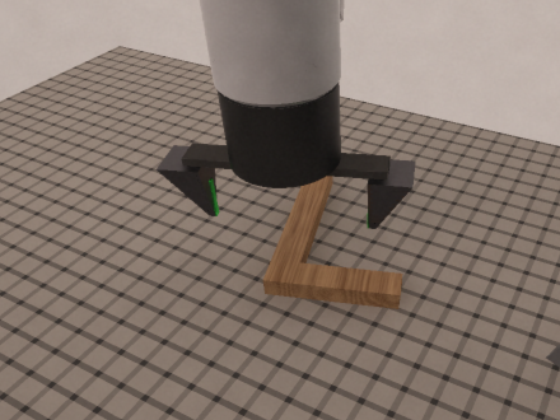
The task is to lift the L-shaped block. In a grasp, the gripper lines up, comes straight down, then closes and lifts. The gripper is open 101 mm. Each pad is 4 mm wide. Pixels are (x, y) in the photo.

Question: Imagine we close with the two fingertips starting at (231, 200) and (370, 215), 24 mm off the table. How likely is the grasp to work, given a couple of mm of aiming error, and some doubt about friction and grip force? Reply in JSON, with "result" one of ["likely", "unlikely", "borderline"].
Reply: {"result": "unlikely"}
